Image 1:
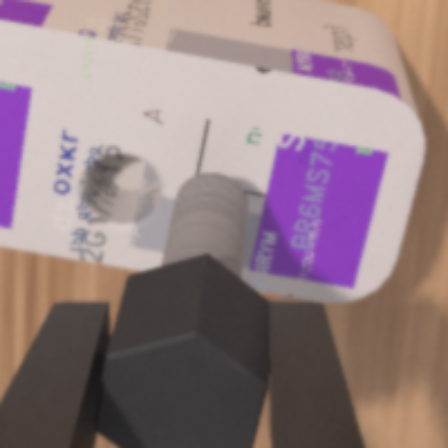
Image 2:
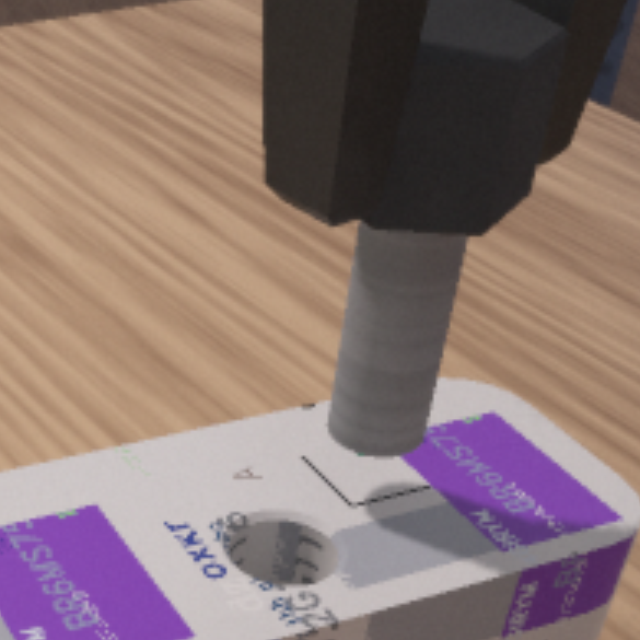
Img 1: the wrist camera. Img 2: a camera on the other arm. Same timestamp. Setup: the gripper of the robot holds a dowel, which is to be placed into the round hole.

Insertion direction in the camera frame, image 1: [0.01, -0.30, 0.95]
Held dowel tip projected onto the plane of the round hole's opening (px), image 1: (214, 176)
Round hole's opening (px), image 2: (284, 546)
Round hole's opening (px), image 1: (121, 192)
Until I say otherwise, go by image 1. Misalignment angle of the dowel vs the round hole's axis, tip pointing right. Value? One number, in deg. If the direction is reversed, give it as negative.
2
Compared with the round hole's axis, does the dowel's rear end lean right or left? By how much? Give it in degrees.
2 degrees left
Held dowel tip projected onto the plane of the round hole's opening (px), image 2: (362, 493)
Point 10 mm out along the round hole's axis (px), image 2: (296, 474)
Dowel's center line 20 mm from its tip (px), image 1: (199, 281)
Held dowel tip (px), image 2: (375, 429)
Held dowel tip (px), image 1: (212, 204)
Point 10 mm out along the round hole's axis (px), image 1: (113, 224)
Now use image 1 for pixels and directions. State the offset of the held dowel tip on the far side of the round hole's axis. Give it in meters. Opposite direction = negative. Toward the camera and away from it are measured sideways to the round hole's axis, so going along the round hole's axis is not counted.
-0.006
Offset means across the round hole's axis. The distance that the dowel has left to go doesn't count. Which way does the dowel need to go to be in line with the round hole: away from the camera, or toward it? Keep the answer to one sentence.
It needs to go away from the camera.
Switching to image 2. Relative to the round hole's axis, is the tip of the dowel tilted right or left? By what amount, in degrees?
1 degree right
